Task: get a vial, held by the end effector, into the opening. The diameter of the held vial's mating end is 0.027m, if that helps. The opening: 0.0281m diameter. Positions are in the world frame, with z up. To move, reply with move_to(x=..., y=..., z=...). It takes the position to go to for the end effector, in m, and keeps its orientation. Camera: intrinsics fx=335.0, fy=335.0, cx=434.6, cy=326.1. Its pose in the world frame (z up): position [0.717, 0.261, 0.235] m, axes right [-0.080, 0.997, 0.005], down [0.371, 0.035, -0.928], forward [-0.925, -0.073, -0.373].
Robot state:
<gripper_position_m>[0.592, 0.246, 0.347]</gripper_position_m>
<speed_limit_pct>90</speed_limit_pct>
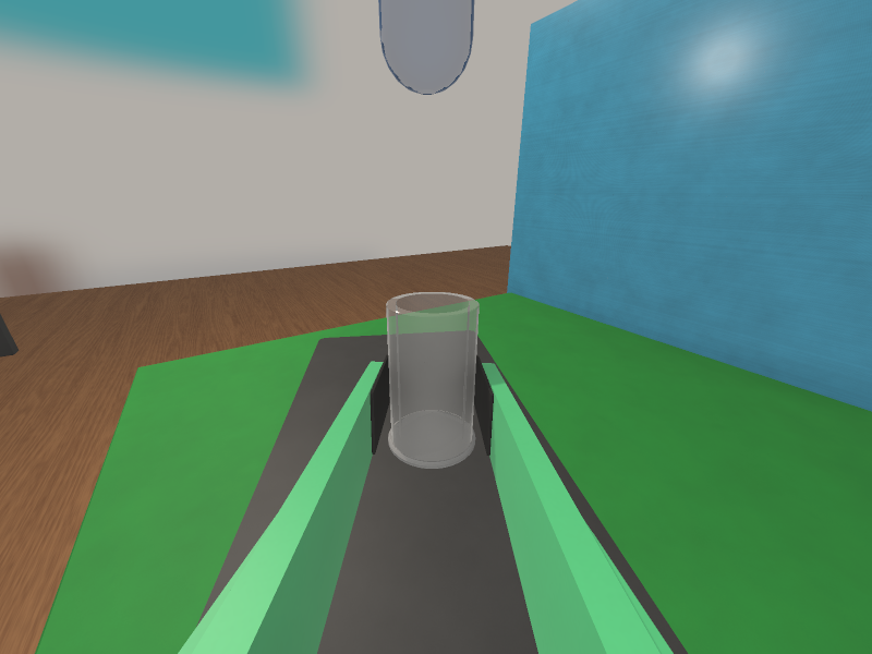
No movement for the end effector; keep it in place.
move_to(x=0.592, y=0.246, z=0.347)
